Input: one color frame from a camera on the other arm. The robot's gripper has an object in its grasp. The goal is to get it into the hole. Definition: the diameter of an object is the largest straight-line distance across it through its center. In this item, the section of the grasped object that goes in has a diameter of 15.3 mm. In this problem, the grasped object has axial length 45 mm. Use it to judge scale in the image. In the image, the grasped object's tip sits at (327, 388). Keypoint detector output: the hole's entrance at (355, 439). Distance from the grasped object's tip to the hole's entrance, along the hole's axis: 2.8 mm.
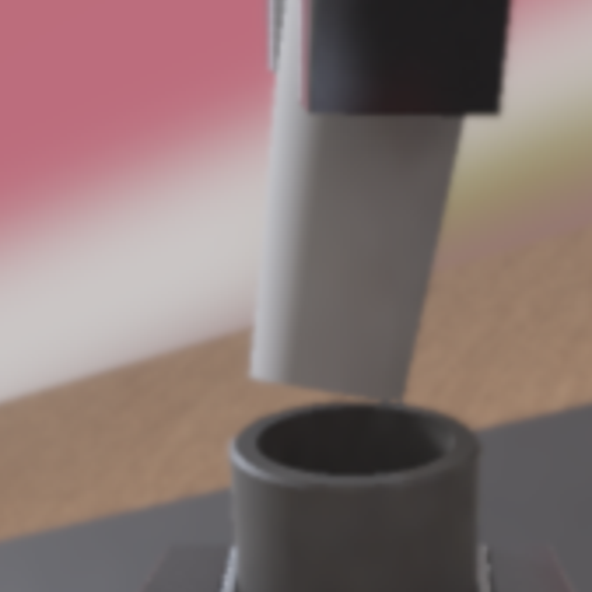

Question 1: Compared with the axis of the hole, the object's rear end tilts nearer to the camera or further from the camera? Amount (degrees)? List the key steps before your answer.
If it were straight, the object would be seen about 72° from end-on
It's seen about 87° from end-on
Its rear end leans 87 - 72 = 15° further from the camera, so its tip points nearer to the camera
Final answer: further, 15°
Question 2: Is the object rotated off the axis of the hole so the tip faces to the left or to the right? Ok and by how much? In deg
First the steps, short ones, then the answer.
Tip at (327, 388)
20 mm back along its center line: (365, 139)
If it were straight, that would be at (319, 136)
The difference has a component of 45.9 px to the right
At about 12.77 px/mm, that's 45.9 / 12.77 = 3.6 mm
Its rear end leans asin(3.6 / 20) = 10° that way, so its tip points to the left
Final answer: left, 10°
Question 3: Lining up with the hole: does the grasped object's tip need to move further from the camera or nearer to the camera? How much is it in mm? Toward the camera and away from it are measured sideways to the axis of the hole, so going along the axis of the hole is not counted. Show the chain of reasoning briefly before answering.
Tip at (327, 388), hole at (355, 439)
Gap along the axis ≈ 2.8 mm
Pushed straight in, it lands at (328, 421)
Its miss has a component of 18.7 px further from the camera
Scale that way ≈ 4.13 px/mm
Offset = 18.7 / 4.13 = 4.5 mm
Final answer: nearer, 4.5 mm
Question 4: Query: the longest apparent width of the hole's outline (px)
199 px
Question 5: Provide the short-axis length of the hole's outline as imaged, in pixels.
69 px
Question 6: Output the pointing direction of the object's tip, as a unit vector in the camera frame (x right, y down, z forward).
[-0.17, 0.96, 0.21]
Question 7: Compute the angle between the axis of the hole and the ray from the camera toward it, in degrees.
70°
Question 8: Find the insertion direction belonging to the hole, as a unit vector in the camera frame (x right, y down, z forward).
[0.00, 0.88, 0.48]
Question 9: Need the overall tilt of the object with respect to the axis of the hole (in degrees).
19°
